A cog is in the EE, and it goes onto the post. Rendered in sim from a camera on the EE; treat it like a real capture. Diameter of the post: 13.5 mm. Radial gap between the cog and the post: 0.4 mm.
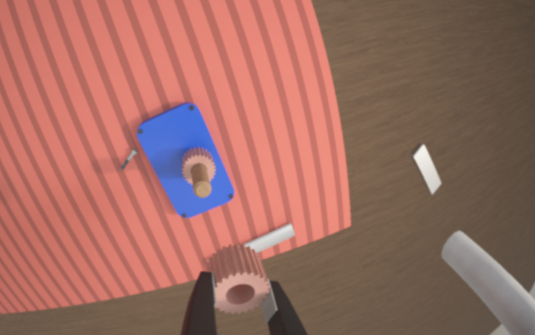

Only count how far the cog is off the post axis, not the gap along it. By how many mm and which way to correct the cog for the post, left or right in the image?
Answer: 9.1 mm left

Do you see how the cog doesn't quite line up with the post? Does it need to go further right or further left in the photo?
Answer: It needs to go further left.

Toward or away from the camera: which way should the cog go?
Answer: Toward the camera
